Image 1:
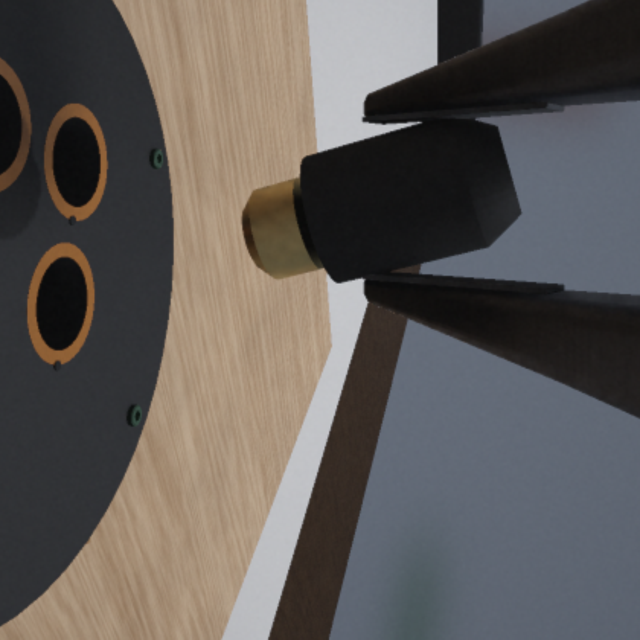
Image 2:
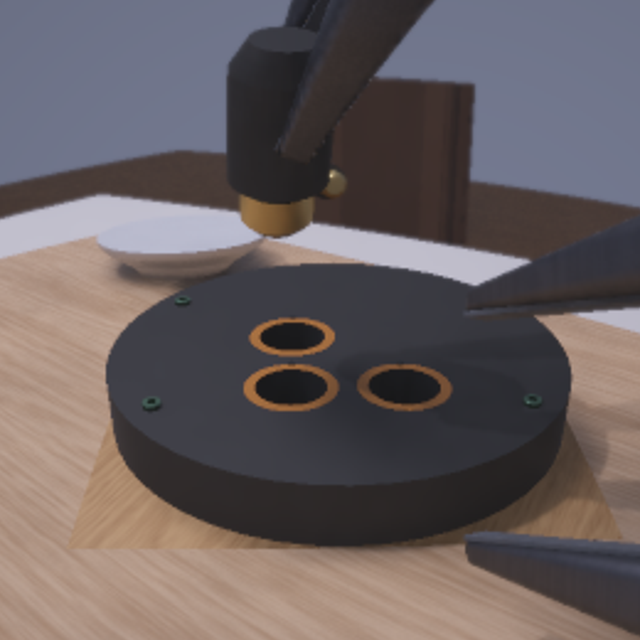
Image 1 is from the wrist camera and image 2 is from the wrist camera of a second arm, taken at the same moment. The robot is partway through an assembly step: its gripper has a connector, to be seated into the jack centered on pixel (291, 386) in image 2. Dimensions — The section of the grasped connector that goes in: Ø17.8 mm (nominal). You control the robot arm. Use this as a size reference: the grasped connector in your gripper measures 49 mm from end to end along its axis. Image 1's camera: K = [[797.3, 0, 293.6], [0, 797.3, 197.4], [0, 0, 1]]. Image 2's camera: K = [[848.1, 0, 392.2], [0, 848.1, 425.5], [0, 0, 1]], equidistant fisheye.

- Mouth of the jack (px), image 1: (77, 162)
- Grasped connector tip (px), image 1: (255, 237)
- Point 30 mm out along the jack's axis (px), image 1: (215, 160)
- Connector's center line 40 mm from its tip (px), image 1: (460, 182)
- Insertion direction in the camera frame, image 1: [-0.96, 0.00, 0.27]
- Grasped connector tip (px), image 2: (276, 224)
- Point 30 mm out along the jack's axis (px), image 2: (289, 275)
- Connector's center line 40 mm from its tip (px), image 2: (282, 75)
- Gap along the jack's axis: 37.9 mm
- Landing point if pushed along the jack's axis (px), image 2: (278, 359)
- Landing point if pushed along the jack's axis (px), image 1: (79, 235)
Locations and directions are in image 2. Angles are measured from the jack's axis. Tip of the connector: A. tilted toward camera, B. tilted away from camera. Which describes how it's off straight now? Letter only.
B
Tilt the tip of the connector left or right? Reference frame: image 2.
Right
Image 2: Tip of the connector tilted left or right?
Left
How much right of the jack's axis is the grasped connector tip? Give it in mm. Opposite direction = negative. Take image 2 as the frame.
-3.2
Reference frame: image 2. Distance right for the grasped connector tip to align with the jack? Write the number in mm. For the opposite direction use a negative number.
3.2
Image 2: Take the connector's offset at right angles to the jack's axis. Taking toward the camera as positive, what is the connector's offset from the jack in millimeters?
-14.6 mm
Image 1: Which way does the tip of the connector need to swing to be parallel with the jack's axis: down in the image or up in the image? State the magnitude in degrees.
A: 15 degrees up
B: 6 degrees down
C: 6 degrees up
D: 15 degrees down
A
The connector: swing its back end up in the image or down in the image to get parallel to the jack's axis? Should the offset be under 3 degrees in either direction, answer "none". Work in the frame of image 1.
Down
